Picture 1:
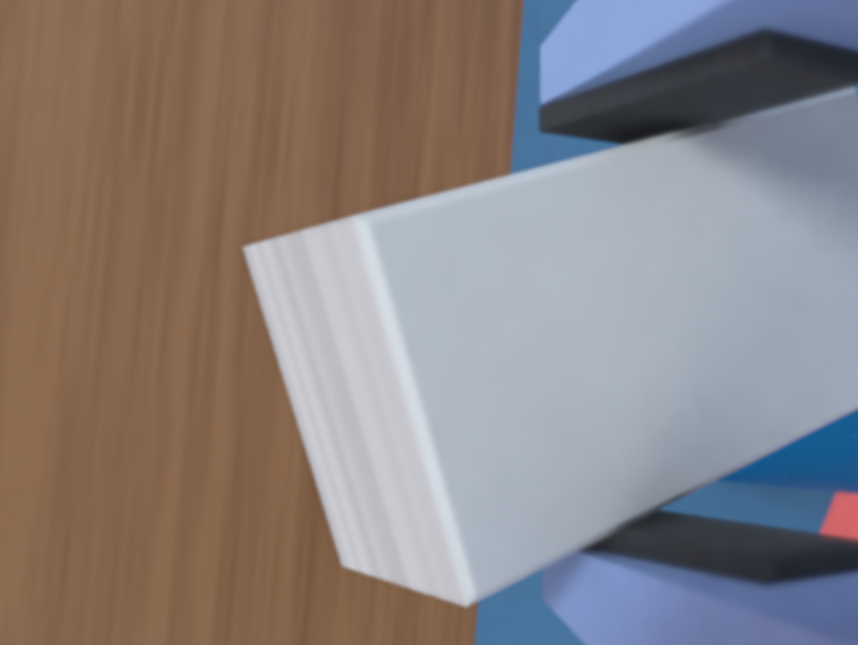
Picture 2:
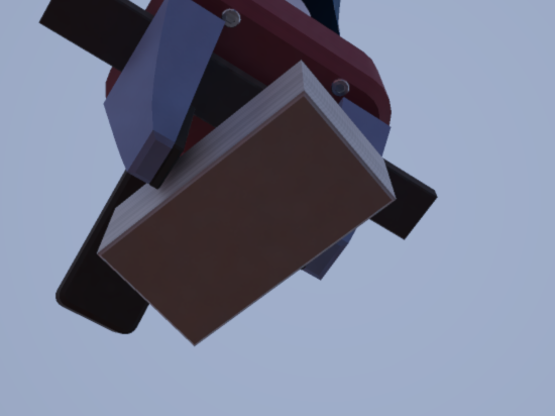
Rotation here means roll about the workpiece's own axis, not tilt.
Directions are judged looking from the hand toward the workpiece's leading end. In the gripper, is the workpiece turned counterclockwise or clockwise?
counterclockwise

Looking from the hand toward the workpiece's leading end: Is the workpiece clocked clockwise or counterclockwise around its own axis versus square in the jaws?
counterclockwise

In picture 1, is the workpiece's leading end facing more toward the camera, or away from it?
away

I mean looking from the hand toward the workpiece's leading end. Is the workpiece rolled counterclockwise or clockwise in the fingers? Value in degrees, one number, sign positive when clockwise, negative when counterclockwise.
-18
